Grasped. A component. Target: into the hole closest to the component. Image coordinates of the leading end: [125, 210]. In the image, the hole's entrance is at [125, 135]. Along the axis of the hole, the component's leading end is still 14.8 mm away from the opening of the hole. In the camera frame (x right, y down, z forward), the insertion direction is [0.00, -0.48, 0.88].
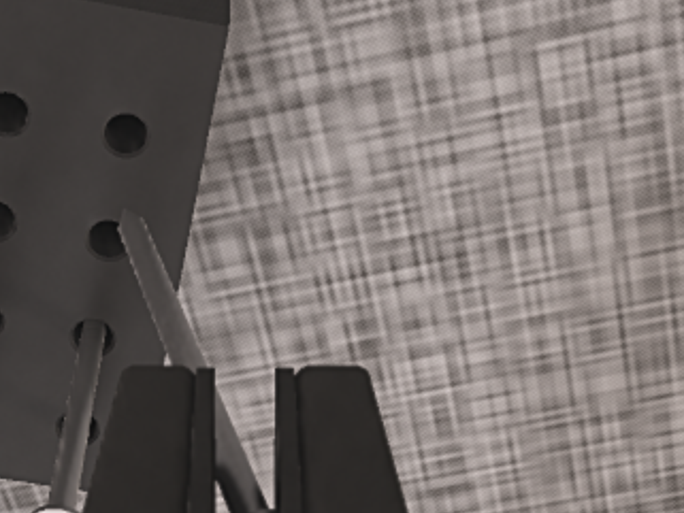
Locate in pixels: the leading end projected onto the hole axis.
[116, 180]
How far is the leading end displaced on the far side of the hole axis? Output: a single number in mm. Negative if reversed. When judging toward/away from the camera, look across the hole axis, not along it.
3.8
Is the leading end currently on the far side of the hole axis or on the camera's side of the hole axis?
Far side
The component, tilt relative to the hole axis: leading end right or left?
Left
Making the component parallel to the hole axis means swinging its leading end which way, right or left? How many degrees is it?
13.9 degrees right
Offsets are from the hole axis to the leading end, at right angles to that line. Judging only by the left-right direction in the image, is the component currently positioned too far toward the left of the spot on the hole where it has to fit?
No
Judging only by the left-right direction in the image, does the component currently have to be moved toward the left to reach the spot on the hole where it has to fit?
Yes
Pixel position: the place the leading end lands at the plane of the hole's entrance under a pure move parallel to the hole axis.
[133, 163]
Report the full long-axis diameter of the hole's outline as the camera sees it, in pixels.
43
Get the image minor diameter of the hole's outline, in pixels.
40
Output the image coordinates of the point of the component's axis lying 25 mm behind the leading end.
[164, 305]
